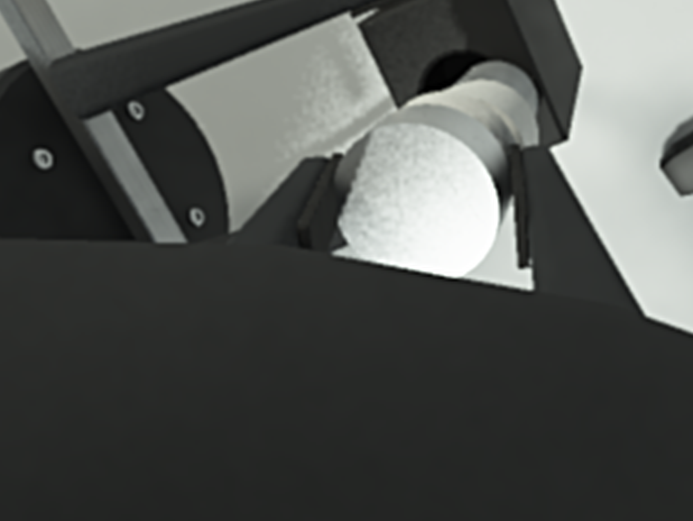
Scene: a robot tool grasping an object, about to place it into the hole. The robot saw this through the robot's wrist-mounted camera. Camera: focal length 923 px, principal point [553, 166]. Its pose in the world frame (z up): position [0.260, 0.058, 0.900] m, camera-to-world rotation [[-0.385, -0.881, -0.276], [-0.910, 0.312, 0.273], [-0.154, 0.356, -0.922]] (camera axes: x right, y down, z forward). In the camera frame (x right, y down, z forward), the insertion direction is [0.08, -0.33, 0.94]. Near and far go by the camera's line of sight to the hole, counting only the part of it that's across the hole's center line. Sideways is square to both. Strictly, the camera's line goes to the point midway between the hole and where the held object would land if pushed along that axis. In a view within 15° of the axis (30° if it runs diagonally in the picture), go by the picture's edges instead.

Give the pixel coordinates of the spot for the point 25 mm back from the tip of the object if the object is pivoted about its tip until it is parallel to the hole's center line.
[478, 140]

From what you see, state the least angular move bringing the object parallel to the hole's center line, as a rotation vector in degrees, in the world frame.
[5, -2, 0]

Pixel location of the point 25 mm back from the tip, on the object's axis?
[466, 140]

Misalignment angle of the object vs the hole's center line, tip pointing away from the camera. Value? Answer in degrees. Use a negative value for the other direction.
-3

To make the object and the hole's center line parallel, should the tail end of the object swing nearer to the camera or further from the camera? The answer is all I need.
nearer

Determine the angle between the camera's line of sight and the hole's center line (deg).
18

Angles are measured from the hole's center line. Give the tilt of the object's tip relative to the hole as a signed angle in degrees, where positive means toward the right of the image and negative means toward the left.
+4°

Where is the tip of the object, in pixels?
[498, 101]

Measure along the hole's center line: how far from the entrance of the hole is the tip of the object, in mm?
2.3 mm

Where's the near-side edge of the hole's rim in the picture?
[484, 59]

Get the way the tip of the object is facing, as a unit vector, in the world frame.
[-0.02, 0.00, -1.00]

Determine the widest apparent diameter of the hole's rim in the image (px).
87

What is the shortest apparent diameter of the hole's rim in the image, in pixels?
82

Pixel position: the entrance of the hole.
[464, 95]

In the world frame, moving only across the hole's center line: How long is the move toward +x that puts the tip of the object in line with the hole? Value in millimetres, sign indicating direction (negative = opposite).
3.1

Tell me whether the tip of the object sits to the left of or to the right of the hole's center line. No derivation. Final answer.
right

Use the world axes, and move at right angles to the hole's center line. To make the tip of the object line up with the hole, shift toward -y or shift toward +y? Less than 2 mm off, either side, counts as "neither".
+y
